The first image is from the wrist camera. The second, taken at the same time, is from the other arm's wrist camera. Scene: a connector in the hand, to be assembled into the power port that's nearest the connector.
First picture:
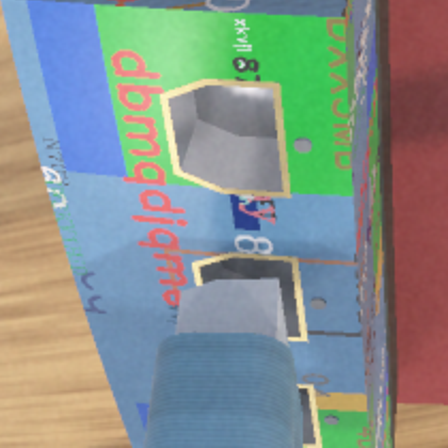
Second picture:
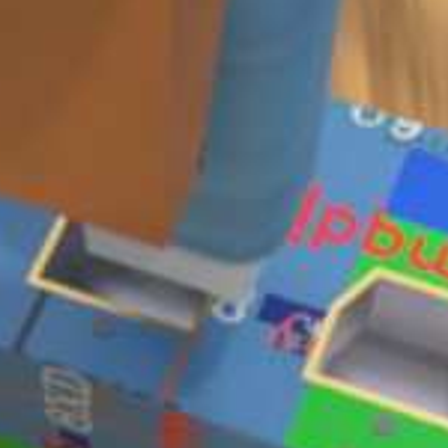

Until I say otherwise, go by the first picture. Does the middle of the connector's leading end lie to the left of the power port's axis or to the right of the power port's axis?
Left
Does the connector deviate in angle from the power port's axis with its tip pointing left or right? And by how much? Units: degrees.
6 deg left
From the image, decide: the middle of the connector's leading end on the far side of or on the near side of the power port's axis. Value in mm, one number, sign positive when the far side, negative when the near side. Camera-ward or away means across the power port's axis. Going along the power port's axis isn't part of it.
-4.8
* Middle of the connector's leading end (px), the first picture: (236, 318)
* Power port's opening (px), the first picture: (250, 297)
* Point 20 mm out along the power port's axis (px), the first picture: (223, 423)
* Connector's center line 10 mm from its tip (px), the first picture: (231, 384)
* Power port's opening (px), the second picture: (138, 253)
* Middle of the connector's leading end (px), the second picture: (190, 223)
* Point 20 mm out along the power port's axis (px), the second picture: (139, 120)
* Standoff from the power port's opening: 7.8 mm
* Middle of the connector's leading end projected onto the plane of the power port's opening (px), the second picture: (187, 270)
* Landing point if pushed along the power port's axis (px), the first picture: (246, 272)
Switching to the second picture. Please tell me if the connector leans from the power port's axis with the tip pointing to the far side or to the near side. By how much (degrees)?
6 deg to the far side
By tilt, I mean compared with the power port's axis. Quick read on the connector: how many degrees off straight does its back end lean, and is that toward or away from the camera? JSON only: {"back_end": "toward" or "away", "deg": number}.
{"back_end": "toward", "deg": 6}
